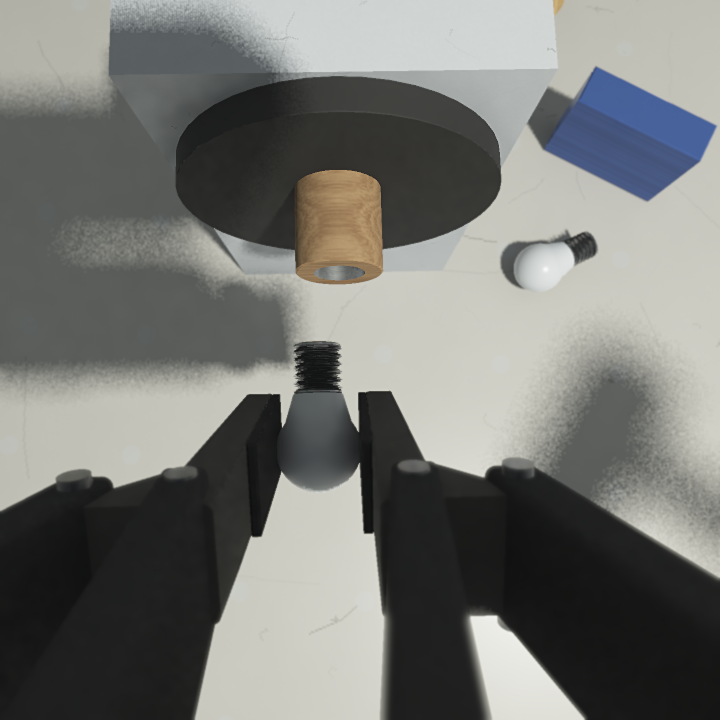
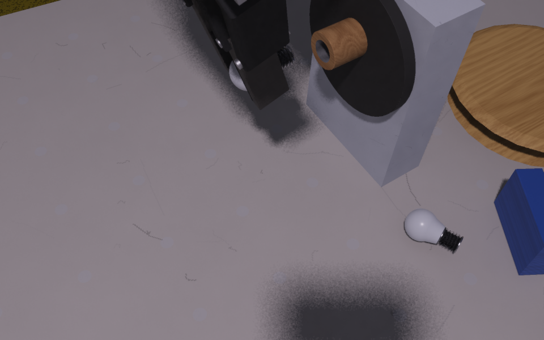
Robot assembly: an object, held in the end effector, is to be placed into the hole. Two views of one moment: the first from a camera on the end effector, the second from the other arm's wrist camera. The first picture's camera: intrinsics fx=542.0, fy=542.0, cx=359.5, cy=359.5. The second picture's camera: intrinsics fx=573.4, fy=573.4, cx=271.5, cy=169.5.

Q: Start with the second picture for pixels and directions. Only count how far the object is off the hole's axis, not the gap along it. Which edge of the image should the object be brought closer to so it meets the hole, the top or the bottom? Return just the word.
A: bottom
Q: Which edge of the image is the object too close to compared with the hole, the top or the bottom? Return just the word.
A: top
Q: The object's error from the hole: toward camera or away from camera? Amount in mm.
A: Away from camera, 2 mm.
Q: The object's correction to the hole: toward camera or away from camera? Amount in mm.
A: Toward camera, 2 mm.
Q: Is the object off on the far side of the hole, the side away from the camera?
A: Yes
